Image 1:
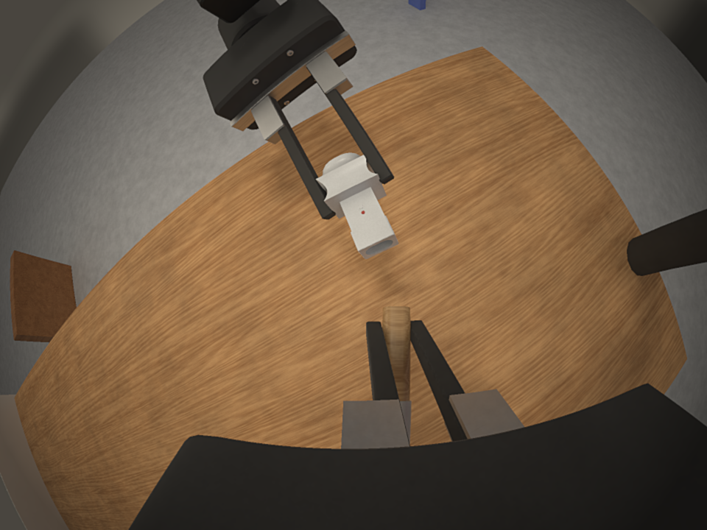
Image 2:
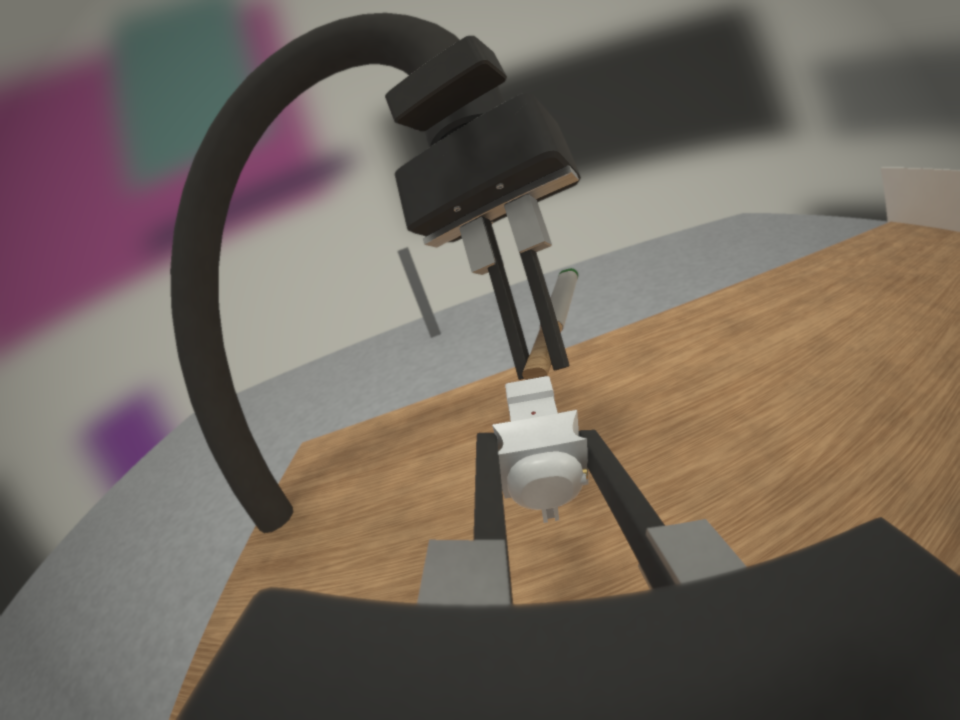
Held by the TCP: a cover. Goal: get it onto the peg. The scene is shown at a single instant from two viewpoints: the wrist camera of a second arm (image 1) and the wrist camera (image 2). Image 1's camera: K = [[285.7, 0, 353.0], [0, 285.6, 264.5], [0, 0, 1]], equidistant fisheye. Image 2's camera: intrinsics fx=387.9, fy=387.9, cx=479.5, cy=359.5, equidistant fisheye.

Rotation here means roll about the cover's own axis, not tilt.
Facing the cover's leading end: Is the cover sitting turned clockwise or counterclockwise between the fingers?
clockwise
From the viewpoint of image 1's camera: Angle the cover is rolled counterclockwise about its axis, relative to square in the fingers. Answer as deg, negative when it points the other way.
-11
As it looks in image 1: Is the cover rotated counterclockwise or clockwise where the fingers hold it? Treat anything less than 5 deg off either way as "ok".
clockwise
